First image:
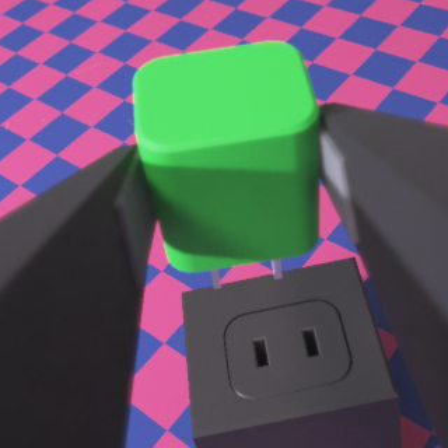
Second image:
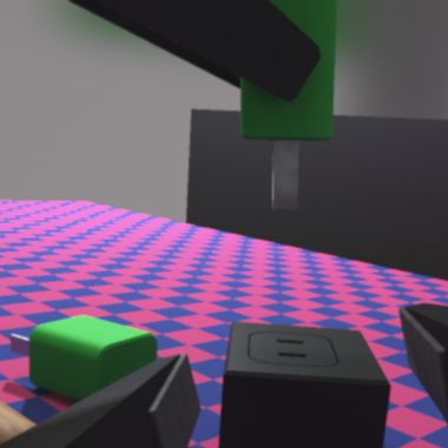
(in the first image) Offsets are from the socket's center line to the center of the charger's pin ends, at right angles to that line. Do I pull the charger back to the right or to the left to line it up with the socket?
right
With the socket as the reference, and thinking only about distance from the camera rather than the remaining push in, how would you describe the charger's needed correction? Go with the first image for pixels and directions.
Further from the camera
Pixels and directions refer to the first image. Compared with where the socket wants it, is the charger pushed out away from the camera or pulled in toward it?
Pulled in
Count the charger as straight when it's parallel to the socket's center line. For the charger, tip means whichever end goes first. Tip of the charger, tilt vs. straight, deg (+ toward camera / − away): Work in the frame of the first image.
-4°
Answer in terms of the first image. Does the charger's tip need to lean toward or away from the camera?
It needs to lean toward the camera.
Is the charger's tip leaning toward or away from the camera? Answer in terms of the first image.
It's leaning away from the camera.
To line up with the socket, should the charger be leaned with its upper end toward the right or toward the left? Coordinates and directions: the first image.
Its upper end should be leaned toward the left.
